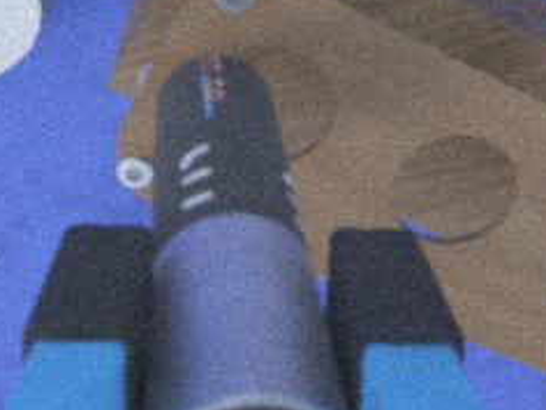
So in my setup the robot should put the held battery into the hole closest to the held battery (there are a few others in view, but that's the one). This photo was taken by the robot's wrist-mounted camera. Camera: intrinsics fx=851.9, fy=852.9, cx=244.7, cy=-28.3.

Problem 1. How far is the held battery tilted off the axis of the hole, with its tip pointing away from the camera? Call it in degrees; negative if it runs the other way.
1
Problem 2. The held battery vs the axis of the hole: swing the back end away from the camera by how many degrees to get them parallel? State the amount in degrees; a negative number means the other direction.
1
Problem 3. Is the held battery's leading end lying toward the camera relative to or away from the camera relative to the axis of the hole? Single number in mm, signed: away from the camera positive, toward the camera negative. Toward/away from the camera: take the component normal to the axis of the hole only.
-1
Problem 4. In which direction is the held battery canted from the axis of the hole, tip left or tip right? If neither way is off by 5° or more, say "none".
none
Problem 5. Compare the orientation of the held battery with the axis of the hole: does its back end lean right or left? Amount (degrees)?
right, 4°
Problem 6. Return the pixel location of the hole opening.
(268, 106)
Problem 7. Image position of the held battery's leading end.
(214, 107)
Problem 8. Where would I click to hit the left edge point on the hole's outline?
(201, 108)
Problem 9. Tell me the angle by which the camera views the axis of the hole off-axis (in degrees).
30°
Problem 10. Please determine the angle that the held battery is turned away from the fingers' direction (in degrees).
11°
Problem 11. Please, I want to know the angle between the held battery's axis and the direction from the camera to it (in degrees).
29°
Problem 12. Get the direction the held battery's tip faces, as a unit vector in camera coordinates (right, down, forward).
[-0.08, -0.34, 0.94]
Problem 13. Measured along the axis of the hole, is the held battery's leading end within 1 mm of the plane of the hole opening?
yes
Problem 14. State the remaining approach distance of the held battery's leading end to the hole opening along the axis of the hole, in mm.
1 mm
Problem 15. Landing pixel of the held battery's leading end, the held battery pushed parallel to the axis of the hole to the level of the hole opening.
(214, 104)
